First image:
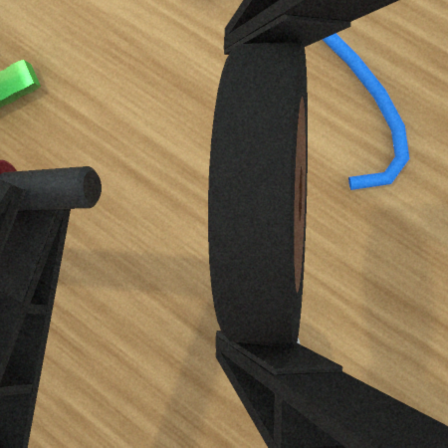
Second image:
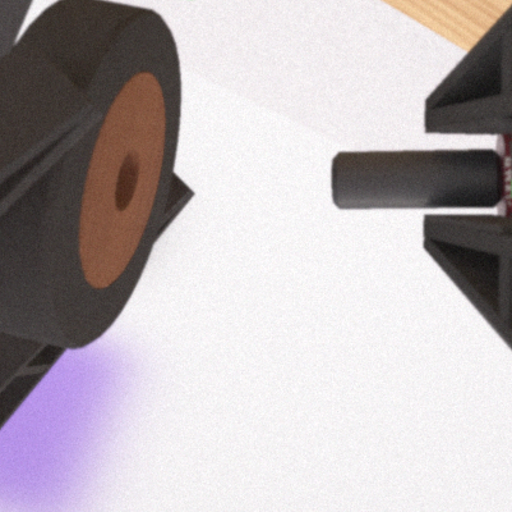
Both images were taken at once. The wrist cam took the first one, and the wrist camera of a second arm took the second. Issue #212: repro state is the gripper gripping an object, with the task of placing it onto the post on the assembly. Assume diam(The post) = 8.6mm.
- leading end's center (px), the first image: (235, 192)
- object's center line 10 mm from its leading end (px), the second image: (64, 166)
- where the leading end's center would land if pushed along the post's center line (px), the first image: (93, 198)
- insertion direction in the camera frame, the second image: [0.99, -0.02, -0.13]
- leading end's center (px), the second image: (127, 180)
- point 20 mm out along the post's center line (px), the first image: (181, 182)
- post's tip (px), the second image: (332, 180)
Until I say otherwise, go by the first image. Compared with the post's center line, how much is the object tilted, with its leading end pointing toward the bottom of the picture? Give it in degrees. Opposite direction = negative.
-4
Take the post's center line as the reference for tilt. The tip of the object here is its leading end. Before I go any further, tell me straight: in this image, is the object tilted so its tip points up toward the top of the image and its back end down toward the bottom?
Yes
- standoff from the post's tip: 30 mm
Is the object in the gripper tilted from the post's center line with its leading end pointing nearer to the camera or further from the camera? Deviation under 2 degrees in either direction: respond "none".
nearer
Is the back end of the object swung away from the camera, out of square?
Yes
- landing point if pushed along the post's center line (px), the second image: (331, 177)
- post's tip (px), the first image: (92, 187)
